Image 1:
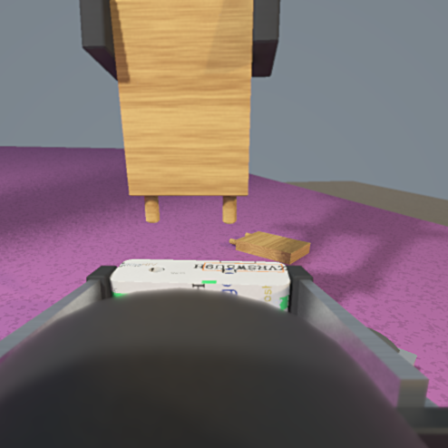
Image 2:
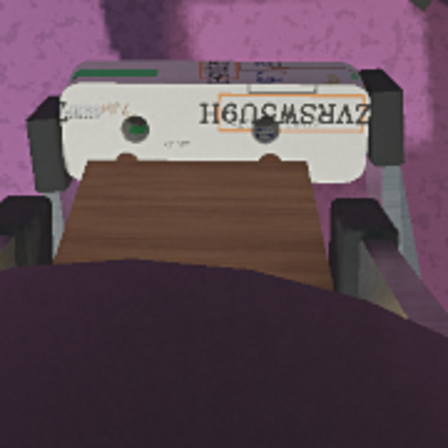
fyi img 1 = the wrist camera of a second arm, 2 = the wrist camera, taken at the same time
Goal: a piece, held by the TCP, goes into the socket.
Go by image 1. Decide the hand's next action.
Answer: It's lined up and straight, so guide it straight in.
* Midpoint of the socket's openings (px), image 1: x=192, y=269
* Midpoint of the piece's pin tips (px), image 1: x=190, y=222
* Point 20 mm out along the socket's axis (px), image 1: x=190, y=216
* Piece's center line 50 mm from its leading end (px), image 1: x=184, y=55
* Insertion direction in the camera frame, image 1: [0.01, 0.92, 0.38]
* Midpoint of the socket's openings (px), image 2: x=200, y=129
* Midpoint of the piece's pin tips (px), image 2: x=198, y=163
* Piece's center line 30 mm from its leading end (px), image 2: x=194, y=234
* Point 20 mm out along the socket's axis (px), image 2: x=198, y=167
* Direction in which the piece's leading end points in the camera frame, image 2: [0.02, -0.42, 0.91]
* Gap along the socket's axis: 18.0 mm
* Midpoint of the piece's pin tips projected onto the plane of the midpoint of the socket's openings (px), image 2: x=200, y=129
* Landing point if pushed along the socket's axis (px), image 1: x=192, y=269
